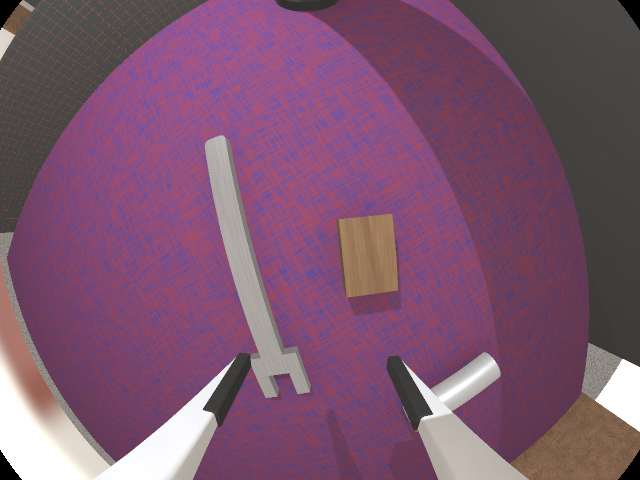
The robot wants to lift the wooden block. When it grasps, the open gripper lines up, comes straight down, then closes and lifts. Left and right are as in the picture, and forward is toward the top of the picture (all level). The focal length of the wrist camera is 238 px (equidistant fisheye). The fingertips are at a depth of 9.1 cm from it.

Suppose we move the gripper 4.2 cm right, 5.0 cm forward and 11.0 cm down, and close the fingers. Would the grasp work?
Yes

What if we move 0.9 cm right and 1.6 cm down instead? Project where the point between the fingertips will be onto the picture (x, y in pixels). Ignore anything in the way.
(338, 347)

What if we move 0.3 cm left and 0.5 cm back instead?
(311, 373)
